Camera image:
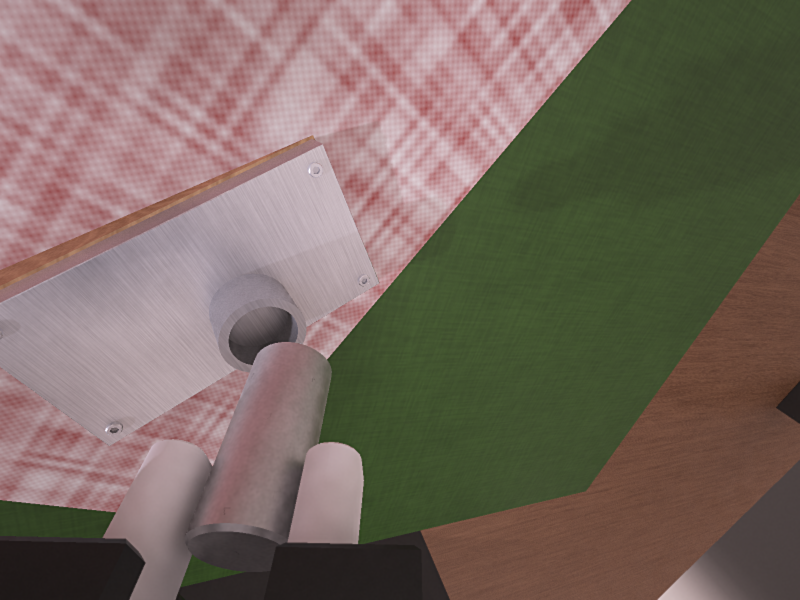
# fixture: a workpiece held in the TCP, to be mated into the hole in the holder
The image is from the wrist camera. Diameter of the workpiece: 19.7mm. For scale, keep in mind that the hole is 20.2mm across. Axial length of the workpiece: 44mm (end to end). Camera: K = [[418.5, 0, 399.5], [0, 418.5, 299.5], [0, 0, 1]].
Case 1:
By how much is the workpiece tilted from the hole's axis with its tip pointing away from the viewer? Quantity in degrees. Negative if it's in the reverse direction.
-1
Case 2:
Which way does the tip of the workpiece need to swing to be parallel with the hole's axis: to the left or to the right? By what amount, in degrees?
32° left
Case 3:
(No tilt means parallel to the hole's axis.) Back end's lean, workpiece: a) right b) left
b
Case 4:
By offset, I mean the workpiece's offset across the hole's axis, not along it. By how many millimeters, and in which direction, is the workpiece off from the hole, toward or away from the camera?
2.0 mm toward the camera
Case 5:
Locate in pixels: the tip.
(294, 366)
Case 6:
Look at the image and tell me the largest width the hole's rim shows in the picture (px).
72
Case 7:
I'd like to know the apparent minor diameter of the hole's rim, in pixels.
56
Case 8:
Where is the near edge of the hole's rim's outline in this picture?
(251, 310)
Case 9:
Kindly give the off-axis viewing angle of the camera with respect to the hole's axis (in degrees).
35
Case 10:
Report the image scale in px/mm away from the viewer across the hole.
2.8
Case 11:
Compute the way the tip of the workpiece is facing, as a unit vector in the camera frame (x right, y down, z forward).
[0.02, -0.63, 0.78]
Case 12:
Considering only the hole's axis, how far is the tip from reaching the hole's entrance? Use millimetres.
21.0 mm
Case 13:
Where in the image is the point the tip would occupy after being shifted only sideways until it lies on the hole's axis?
(285, 378)
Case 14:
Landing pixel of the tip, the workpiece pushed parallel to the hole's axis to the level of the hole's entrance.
(272, 326)
